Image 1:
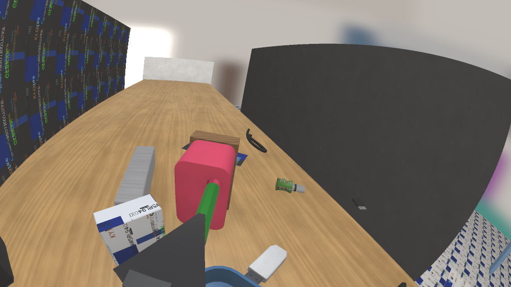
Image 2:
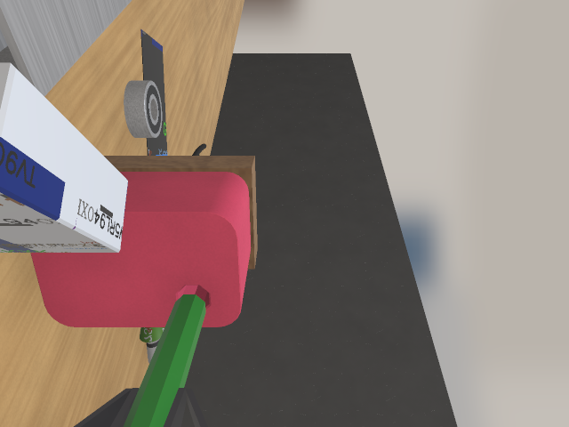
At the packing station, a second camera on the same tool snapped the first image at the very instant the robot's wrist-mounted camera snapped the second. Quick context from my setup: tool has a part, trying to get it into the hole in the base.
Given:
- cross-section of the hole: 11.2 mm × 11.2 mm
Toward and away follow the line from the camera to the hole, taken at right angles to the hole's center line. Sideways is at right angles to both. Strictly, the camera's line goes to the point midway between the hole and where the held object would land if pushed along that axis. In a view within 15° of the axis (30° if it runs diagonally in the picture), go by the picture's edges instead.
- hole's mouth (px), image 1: (213, 184)
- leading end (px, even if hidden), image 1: (213, 187)
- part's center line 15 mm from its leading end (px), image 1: (209, 199)
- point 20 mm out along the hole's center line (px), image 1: (209, 200)
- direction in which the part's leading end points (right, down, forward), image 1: [0.00, -0.38, 0.92]
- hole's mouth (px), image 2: (193, 299)
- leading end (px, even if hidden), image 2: (191, 306)
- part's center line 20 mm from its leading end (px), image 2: (177, 344)
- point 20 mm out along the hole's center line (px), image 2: (180, 335)
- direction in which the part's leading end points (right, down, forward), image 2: [0.00, -0.38, 0.92]
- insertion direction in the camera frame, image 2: [0.00, -0.38, 0.92]
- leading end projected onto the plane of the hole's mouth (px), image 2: (193, 299)
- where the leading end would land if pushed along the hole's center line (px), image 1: (213, 184)
